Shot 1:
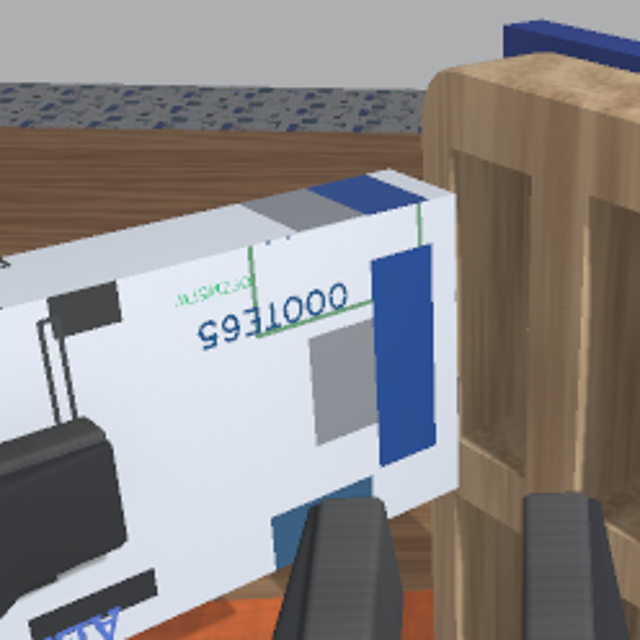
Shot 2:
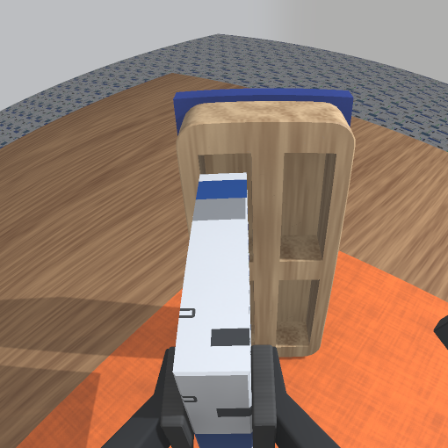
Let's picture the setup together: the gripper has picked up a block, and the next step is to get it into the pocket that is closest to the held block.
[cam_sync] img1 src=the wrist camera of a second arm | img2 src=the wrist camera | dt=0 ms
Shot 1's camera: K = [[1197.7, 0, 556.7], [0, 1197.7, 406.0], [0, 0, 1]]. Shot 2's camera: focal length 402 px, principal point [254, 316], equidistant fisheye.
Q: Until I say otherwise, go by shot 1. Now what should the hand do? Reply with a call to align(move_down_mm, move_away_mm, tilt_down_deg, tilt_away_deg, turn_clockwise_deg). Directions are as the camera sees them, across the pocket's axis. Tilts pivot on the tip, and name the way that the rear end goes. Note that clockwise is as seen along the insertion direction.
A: align(1.2, 0.8, 0, 0, 0)
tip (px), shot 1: [427, 333]
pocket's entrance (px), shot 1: [488, 319]
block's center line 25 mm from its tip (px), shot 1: [312, 372]
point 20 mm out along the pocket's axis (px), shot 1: [405, 348]
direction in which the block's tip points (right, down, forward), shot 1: [0.72, -0.31, 0.63]
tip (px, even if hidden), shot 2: [227, 230]
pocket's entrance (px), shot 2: [228, 213]
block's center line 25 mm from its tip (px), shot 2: [225, 271]
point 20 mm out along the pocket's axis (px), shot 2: [227, 241]
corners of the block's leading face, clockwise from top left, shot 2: [201, 175], [244, 173], [248, 276], [213, 277]
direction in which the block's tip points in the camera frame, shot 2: [-0.02, -0.77, 0.64]
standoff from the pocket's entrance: 14.8 mm
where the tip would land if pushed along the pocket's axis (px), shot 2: [228, 210]
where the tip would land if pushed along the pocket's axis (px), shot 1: [489, 312]

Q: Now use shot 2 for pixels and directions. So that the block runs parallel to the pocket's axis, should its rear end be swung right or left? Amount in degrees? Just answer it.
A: 0 deg

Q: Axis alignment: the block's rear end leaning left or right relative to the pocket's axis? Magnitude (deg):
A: 0 deg
